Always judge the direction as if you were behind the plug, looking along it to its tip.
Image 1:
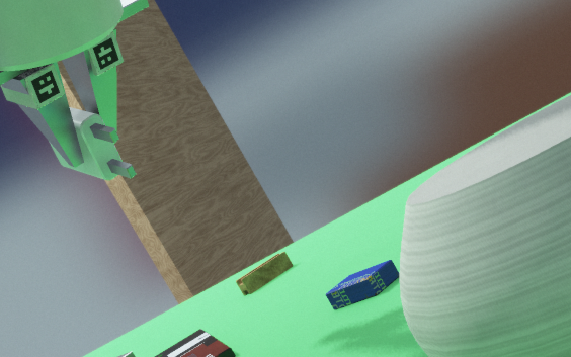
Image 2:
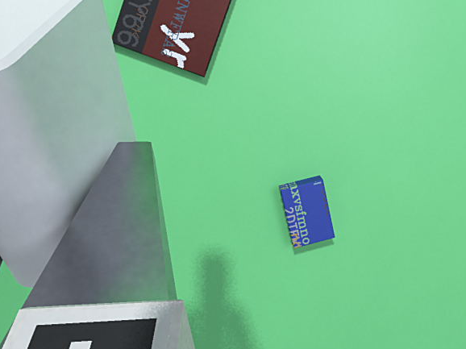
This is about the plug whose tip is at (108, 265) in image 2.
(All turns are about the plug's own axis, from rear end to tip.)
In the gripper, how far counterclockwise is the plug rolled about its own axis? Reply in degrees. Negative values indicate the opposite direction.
-5
